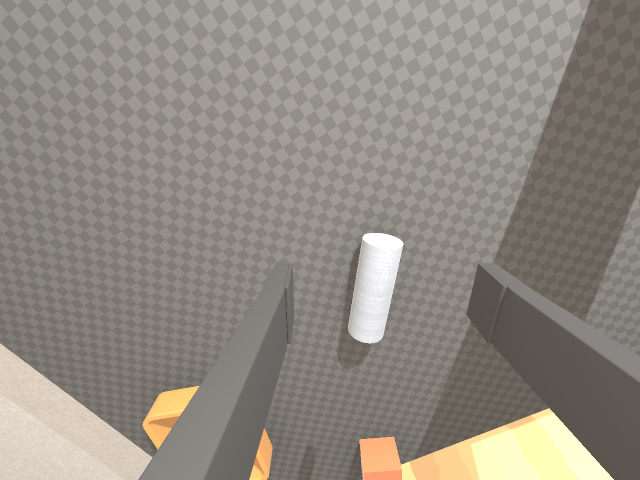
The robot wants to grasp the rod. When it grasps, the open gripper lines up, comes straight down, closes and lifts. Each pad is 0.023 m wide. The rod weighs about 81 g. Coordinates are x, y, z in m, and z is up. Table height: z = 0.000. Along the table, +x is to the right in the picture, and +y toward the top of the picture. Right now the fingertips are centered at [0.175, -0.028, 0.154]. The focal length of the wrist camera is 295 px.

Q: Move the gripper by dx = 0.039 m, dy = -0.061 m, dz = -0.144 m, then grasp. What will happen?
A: It's held firmly, and lifts cleanly.

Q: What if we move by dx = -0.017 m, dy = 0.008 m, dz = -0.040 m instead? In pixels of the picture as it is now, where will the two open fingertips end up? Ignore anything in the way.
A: [264, 233] and [401, 233]

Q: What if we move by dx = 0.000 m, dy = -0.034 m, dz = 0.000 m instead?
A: [296, 358] and [456, 357]
